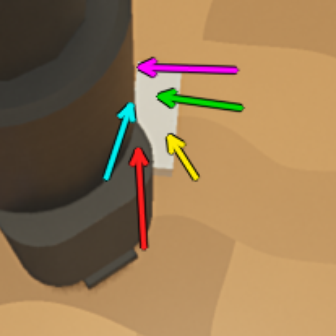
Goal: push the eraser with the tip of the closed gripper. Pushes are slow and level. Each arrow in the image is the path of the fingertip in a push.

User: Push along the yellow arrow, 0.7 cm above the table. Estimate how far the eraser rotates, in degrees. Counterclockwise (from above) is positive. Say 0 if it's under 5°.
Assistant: -13
